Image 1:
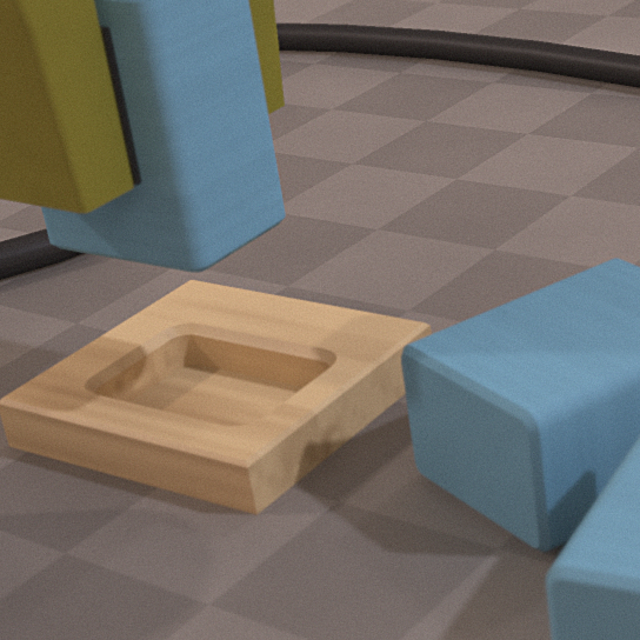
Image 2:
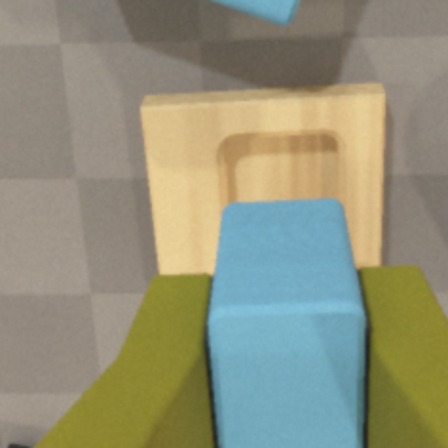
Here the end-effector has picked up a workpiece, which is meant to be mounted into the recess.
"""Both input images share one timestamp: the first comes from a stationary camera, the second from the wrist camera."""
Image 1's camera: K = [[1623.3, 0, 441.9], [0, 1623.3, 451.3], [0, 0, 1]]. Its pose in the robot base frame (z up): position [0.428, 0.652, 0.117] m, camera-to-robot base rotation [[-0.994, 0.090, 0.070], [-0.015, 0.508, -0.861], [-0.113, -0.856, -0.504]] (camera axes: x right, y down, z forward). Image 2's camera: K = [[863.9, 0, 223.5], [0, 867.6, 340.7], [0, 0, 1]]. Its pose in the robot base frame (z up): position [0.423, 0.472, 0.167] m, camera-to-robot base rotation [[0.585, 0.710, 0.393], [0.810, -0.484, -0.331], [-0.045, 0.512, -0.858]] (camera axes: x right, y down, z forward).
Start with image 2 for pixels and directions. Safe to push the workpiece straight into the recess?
No. Shift the workpiece 3 mm towards the camera. Then push it straight in.
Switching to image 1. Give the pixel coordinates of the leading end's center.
(168, 234)
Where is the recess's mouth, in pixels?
(210, 371)
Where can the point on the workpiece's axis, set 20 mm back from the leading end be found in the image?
(140, 100)
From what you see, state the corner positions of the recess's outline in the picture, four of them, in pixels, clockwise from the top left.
(85, 386), (180, 324), (335, 356), (244, 424)
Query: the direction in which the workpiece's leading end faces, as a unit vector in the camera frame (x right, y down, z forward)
[0.11, 0.86, 0.50]
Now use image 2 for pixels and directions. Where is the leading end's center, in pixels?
(284, 278)
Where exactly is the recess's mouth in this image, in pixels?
(283, 215)
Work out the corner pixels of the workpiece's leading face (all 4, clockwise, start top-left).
(226, 206), (338, 201), (338, 344), (236, 347)
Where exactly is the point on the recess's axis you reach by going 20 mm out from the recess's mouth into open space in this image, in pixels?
(284, 259)
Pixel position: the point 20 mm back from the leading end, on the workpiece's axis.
(286, 335)
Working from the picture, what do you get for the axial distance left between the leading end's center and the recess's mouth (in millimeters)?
22
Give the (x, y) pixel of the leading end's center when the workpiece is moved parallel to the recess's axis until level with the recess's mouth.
(283, 228)
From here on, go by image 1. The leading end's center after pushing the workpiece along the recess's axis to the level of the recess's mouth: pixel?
(197, 368)
